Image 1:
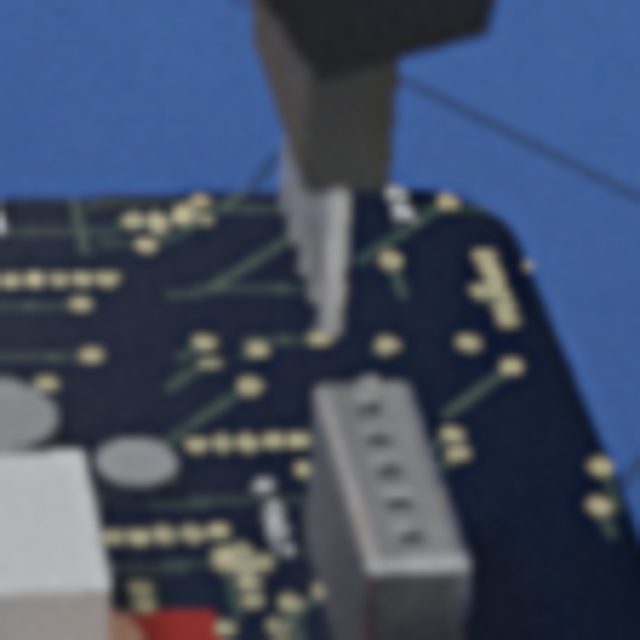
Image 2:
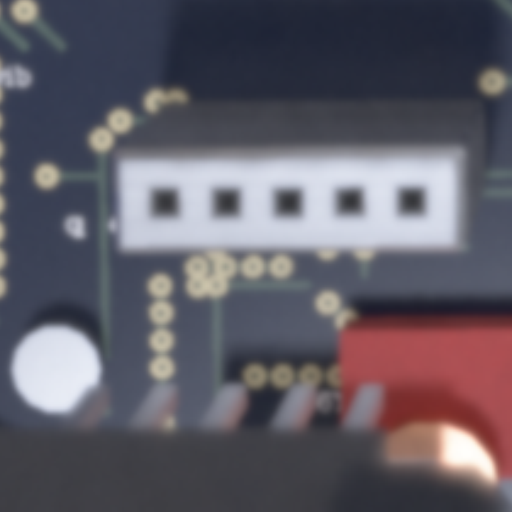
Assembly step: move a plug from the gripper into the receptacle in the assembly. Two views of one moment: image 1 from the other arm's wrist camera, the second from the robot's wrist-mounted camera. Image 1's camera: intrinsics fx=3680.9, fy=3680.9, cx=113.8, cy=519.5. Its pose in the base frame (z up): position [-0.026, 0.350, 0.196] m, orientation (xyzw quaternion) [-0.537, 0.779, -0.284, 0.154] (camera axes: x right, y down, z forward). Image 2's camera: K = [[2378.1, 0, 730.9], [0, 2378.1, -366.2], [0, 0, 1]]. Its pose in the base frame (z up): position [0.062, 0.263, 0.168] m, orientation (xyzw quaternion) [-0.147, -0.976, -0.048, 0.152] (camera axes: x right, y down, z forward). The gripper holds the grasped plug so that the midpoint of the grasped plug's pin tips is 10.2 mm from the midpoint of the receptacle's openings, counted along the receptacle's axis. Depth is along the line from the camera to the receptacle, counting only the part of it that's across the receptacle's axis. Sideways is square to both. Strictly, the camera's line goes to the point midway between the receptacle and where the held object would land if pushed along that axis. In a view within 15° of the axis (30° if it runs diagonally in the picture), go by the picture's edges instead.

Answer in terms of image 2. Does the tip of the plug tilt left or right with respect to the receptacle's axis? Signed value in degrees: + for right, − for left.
1
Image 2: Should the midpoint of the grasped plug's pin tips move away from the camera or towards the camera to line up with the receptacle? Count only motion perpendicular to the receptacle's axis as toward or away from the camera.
towards
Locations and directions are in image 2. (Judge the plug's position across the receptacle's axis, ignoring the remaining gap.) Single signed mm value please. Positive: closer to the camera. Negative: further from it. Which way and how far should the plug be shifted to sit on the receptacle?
3.7
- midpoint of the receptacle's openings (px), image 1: (390, 467)
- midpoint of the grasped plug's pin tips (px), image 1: (308, 268)
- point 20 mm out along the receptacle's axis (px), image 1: (426, 57)
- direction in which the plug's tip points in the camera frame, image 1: [-0.02, 0.83, 0.55]
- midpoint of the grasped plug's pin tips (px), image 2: (235, 395)
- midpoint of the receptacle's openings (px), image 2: (287, 202)
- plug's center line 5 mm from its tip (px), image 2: (202, 450)
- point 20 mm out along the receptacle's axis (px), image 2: (173, 381)
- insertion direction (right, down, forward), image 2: [0.00, -0.05, 1.00]
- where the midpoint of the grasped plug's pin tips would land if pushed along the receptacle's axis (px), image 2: (286, 303)
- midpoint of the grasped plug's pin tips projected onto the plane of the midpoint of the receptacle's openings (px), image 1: (294, 470)
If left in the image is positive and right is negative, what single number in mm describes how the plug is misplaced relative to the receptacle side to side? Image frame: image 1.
+4.1 mm
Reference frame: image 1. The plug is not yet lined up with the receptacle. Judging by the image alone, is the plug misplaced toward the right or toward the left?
Toward the left
